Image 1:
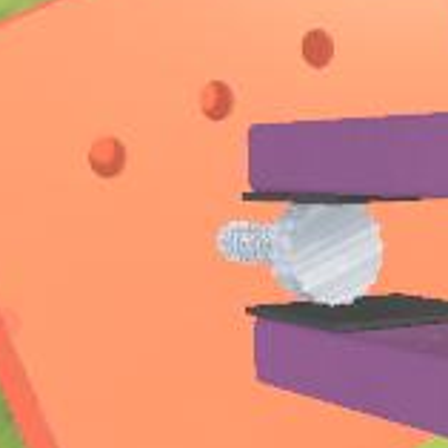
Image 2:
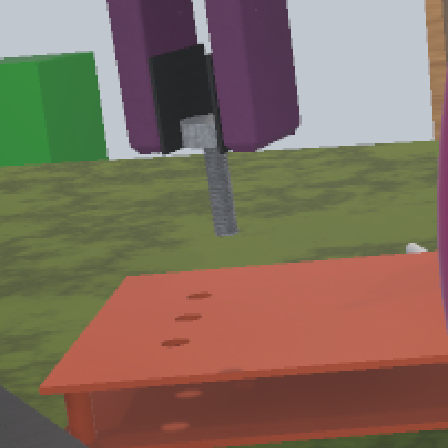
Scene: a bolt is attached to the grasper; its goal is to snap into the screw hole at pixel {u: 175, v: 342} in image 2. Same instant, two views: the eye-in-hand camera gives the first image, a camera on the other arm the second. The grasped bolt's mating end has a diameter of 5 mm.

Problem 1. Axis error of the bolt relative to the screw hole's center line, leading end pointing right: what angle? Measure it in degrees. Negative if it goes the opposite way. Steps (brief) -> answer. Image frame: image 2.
Leading end at [226, 233]
20 mm back along its center line: [212, 136]
If it were straight, that would be at [215, 135]
The difference has a component of 2.7 px left
At about 5.1 px/mm, that's 2.7 / 5.1 = 0.5 mm
Its tail end leans asin(0.5 / 20) = 1° that way, so its leading end points right
Answer: 1

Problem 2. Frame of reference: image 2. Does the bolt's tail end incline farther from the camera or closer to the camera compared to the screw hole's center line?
closer
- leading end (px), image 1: [233, 241]
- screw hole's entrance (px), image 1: [108, 157]
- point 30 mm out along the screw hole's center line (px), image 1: [221, 152]
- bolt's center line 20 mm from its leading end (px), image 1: [319, 249]
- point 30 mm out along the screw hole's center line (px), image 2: [157, 199]
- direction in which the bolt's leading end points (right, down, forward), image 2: [0.10, 0.95, 0.29]
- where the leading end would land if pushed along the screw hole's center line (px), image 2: [238, 335]
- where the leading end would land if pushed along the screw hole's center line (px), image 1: [152, 235]

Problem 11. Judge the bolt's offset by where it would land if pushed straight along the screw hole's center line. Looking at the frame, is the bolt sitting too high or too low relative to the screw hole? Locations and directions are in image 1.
Too low

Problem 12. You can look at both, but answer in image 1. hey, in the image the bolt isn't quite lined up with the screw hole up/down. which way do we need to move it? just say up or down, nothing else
up
